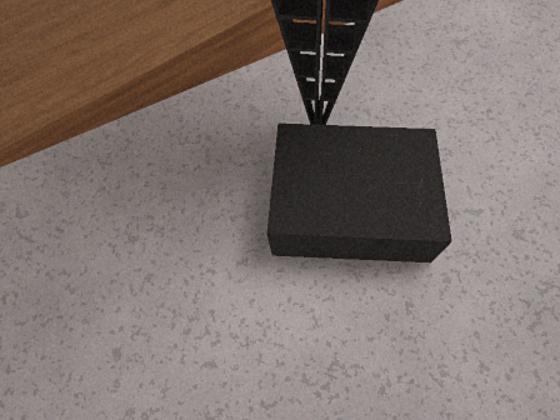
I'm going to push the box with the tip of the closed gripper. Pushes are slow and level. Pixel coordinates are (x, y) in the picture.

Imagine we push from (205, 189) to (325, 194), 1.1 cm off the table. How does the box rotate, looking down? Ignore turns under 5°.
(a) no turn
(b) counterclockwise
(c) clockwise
a
